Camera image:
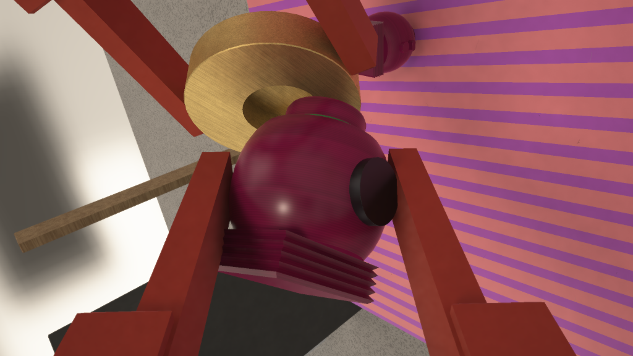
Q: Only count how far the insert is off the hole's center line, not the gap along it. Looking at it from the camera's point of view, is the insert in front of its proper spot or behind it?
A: front

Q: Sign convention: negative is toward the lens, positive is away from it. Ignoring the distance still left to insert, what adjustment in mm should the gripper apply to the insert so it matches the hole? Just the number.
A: 5

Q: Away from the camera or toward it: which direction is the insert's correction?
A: Away from the camera.

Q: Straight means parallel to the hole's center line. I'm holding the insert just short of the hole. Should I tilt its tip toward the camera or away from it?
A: Away from the camera.

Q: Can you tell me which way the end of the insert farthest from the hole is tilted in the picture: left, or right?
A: Left

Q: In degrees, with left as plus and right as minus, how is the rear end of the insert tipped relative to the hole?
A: +12°

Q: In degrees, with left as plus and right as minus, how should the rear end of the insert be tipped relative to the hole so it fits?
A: -12°

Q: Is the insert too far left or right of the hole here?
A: right

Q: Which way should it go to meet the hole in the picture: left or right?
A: Left

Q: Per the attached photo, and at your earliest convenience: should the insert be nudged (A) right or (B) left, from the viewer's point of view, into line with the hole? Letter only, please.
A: B
